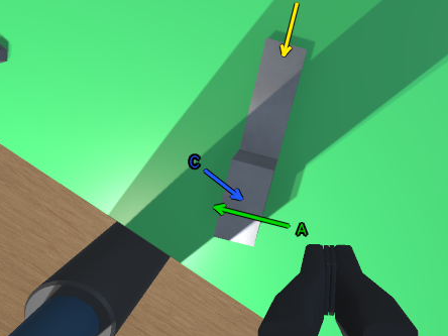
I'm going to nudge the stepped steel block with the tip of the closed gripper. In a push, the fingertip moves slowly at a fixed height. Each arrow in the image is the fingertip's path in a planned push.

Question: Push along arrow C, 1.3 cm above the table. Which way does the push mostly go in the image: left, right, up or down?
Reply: right

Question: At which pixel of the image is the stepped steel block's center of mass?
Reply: [253, 170]

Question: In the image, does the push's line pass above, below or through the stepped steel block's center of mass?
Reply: Below it

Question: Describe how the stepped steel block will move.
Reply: It slides, and turns counterclockwise by about 20° (seen from above).
